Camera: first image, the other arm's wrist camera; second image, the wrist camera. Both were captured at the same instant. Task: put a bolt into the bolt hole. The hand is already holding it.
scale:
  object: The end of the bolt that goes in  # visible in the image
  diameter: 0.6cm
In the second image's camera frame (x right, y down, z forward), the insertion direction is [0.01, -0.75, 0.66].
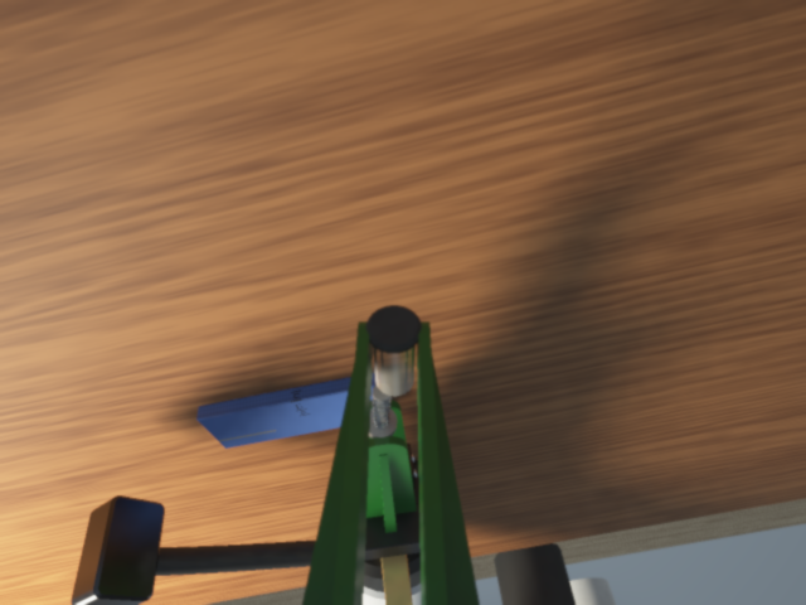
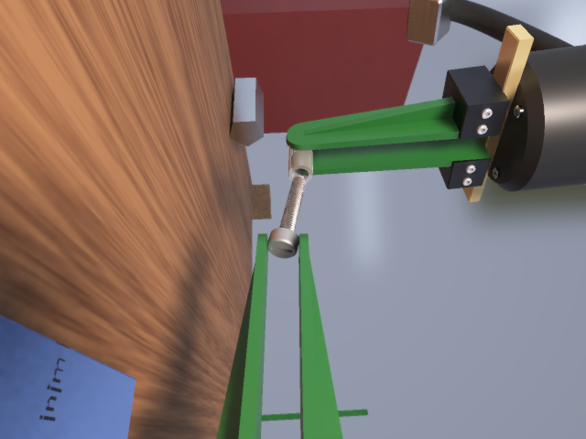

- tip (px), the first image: (381, 391)
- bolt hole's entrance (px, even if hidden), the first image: (394, 378)
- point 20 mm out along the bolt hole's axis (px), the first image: (395, 410)
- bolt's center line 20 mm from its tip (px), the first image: (381, 411)
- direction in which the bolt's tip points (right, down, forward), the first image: [0.04, -0.46, -0.88]
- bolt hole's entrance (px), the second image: (300, 174)
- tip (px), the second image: (299, 180)
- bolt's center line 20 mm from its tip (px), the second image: (290, 213)
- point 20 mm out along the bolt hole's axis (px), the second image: (300, 207)
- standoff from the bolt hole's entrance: 7.8 mm
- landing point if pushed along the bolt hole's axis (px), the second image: (299, 168)
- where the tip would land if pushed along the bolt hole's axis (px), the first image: (381, 378)
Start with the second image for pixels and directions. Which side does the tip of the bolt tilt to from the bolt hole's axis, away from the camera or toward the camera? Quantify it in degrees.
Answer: away, 1°
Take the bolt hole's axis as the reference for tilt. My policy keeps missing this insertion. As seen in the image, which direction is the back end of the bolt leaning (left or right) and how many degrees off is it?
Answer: Left, 10 degrees
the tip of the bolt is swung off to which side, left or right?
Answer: right
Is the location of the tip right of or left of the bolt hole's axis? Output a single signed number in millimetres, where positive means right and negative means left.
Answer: -0.4
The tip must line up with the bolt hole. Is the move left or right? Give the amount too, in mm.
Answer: right, 0.4 mm
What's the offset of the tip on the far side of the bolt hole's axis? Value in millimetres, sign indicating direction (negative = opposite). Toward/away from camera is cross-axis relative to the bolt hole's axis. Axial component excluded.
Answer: -4.0
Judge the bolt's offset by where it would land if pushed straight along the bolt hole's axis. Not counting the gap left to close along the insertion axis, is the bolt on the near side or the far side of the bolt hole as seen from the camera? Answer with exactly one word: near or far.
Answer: near
